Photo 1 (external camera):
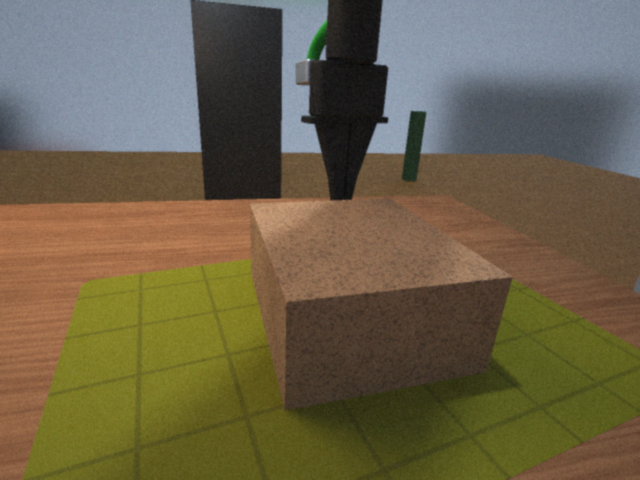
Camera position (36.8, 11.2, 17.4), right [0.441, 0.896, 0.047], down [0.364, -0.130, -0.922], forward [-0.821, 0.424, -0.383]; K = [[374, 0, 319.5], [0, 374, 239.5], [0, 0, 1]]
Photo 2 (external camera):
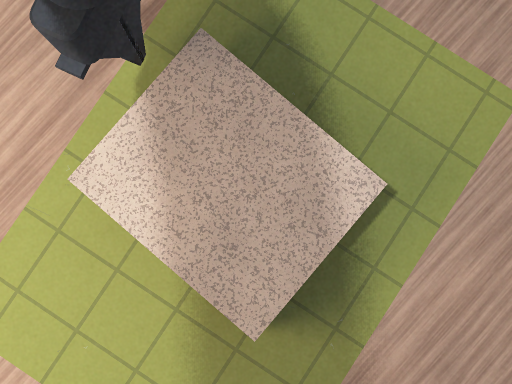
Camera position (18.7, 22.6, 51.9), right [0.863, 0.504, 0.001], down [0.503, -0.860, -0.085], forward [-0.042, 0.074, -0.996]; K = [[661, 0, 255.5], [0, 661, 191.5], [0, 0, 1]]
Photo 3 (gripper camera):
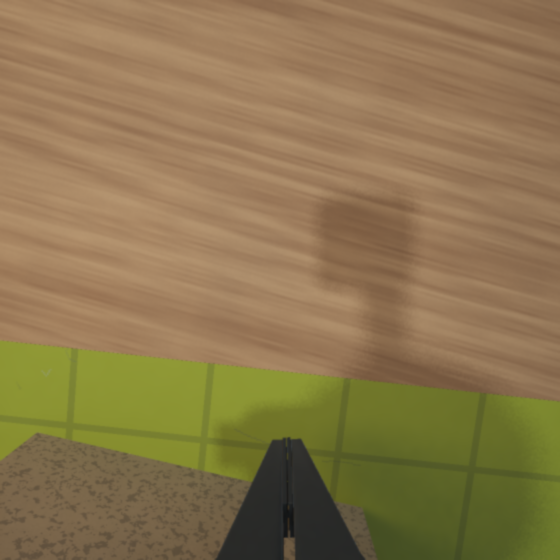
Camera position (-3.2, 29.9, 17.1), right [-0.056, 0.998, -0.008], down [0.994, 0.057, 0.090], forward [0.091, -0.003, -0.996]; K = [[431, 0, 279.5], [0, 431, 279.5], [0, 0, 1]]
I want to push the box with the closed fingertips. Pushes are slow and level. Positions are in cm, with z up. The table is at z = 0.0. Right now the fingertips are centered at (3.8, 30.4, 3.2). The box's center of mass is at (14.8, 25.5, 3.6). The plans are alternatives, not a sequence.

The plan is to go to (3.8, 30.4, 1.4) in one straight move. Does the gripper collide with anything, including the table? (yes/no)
no

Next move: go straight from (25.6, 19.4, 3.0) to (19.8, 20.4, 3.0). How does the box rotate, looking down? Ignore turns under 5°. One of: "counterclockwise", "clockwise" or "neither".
clockwise

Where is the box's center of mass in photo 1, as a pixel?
(351, 276)

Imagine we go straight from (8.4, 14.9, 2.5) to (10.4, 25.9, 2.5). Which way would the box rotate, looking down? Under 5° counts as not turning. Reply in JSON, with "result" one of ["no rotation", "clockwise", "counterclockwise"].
{"result": "clockwise"}

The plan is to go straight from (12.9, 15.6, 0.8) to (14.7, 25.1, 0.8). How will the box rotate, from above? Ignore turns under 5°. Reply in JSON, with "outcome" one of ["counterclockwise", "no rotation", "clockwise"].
{"outcome": "no rotation"}

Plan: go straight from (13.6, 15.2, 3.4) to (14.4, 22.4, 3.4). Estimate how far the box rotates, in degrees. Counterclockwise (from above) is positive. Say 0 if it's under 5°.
0

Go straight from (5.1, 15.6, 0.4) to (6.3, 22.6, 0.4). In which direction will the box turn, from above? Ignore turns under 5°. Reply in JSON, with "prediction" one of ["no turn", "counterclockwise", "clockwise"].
{"prediction": "clockwise"}

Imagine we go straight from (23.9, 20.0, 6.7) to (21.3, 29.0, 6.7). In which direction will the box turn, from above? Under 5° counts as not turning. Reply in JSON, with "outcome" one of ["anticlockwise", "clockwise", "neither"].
{"outcome": "anticlockwise"}

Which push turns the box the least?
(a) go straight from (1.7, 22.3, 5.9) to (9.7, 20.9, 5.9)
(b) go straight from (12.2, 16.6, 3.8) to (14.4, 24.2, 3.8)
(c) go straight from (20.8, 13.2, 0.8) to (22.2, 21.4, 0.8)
(b)

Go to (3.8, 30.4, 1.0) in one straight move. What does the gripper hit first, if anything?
Nothing

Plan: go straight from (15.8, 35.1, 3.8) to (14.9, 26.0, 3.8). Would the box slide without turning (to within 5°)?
Yes.

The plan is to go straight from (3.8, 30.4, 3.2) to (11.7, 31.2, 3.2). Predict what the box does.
It slides, and turns clockwise by about 15° (seen from above).

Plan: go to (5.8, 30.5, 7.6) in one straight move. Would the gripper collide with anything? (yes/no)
no
